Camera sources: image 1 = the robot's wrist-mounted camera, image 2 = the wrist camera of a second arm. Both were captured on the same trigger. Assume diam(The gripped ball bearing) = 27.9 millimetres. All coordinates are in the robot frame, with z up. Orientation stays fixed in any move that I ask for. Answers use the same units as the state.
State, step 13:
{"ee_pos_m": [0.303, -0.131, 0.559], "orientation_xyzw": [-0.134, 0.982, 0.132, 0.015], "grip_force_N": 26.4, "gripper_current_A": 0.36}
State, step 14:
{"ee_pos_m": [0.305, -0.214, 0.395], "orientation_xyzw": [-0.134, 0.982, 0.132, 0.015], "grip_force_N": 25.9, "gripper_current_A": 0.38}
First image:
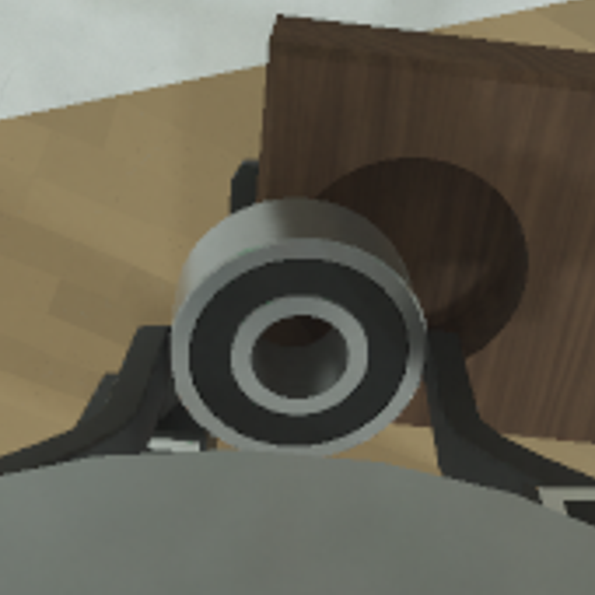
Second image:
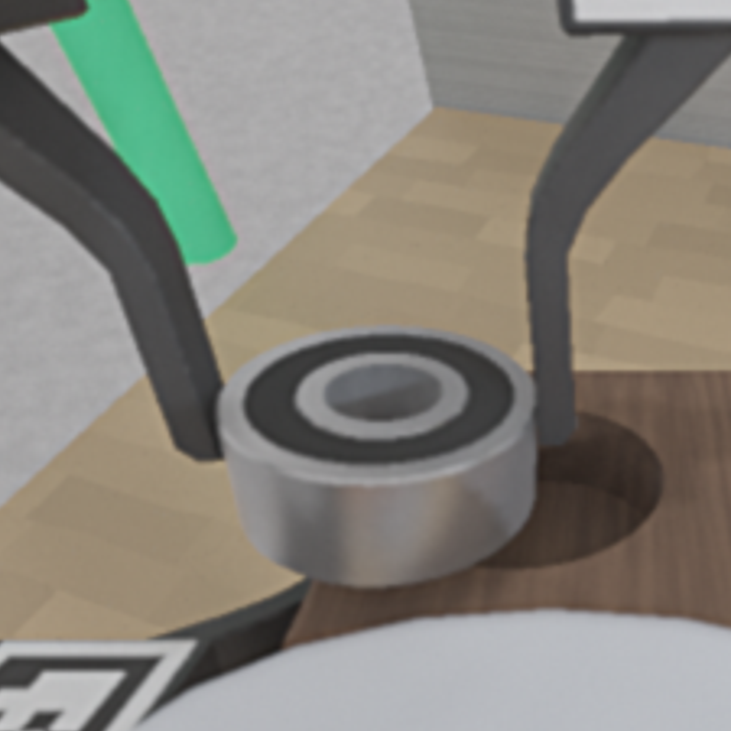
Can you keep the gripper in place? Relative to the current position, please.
[0.000, 0.000, 0.000]
